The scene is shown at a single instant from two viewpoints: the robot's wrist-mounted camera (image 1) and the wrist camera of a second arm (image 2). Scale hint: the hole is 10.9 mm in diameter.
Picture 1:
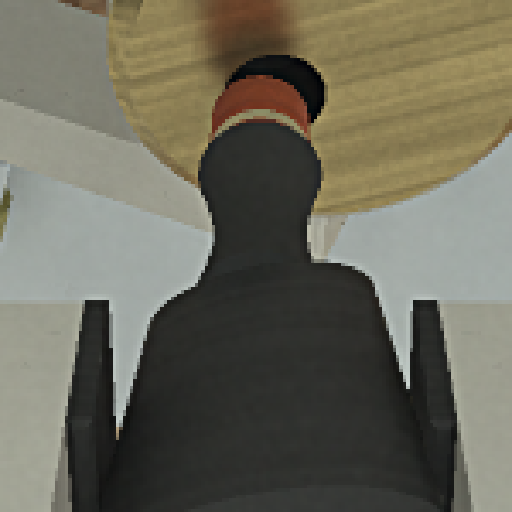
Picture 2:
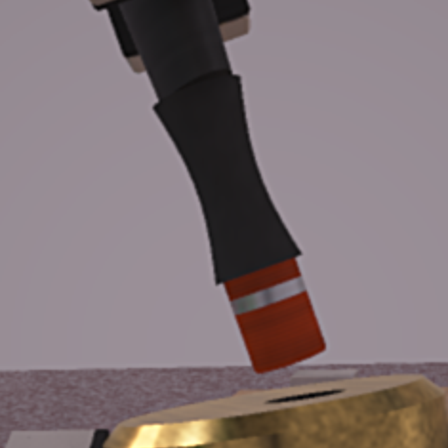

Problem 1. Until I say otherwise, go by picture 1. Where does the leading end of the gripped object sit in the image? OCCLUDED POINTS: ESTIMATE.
[259, 117]
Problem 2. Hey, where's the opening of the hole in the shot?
[274, 96]
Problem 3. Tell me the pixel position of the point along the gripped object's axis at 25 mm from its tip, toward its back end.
[260, 242]
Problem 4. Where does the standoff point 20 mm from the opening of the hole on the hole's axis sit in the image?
[290, 220]
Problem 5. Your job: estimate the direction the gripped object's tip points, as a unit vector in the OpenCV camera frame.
[0.03, -0.46, 0.89]
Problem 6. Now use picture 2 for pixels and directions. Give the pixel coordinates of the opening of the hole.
[304, 396]
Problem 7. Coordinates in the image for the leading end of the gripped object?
[291, 361]
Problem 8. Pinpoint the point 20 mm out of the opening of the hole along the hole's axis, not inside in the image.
[280, 245]
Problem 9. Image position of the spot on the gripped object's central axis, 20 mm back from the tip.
[239, 214]
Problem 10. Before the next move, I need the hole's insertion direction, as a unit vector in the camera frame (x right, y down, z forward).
[0.16, 0.99, 0.01]
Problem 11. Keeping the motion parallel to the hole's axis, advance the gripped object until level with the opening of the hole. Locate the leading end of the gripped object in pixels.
[297, 398]
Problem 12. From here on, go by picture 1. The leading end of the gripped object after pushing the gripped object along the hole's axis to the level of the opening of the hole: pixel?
[256, 89]
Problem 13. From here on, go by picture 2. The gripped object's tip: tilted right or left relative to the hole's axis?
Right
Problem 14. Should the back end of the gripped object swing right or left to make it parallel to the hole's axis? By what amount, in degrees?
10.2° right
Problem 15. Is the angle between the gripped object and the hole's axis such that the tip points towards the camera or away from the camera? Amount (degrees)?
4.0° away
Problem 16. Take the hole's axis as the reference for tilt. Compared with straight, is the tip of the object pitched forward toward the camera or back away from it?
The tip is pitched back away from the camera.
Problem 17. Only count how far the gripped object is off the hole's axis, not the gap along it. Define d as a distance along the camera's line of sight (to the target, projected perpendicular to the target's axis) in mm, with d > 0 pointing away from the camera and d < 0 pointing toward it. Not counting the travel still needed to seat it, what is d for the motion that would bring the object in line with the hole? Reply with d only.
2
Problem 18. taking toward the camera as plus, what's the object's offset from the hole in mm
+2 mm
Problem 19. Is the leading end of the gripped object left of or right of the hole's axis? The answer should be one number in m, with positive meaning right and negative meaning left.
-0.001
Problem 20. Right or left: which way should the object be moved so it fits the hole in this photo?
right
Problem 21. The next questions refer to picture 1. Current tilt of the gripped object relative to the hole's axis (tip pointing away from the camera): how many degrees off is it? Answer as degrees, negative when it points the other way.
10.7
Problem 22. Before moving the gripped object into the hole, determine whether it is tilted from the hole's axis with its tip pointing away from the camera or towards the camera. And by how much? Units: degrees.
10.7° away
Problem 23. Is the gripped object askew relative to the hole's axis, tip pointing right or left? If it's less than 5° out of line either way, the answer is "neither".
neither
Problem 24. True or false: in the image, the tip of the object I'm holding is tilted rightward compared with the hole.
True
